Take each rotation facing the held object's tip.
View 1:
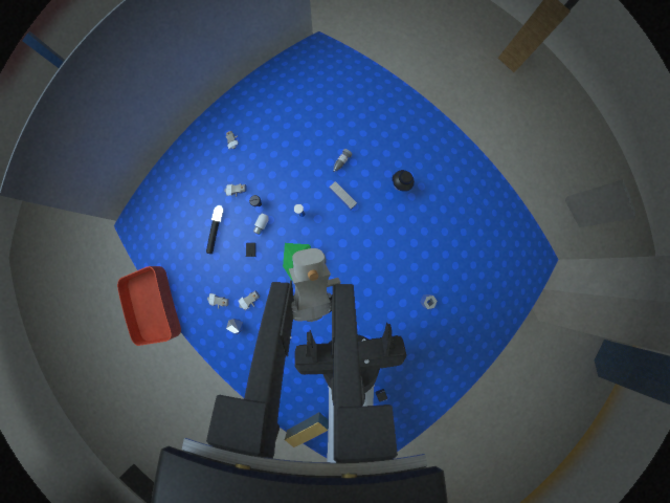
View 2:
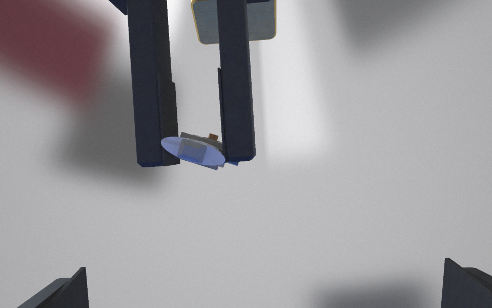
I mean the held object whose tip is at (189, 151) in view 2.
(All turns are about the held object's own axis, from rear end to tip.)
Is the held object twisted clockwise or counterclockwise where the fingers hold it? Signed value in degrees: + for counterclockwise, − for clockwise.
-21
